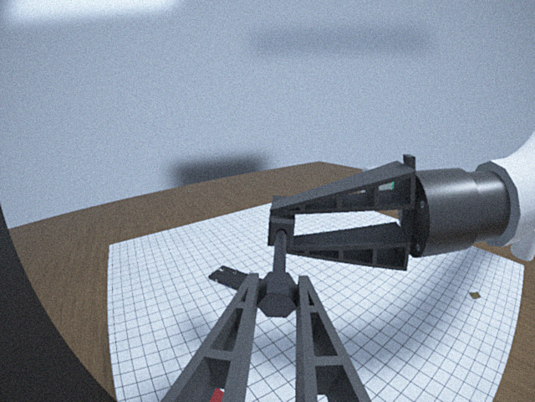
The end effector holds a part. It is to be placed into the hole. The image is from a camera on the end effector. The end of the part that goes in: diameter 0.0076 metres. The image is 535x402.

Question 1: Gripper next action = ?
Tilt the part's rear end 2 degrees towards the camera, pivoting on its tip. Shift the part 4.6 mm away from the camera. Then push it straight in.
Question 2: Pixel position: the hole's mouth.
[281, 234]
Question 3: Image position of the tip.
[280, 233]
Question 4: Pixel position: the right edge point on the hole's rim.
[286, 234]
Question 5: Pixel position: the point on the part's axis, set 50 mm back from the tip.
[278, 281]
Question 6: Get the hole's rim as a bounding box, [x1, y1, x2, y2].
[275, 229, 286, 238]
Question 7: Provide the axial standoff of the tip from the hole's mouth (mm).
7.8 mm
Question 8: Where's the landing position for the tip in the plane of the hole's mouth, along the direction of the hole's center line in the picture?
[281, 228]
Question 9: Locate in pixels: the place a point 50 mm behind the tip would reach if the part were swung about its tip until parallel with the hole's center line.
[277, 278]
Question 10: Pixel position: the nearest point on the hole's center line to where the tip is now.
[280, 239]
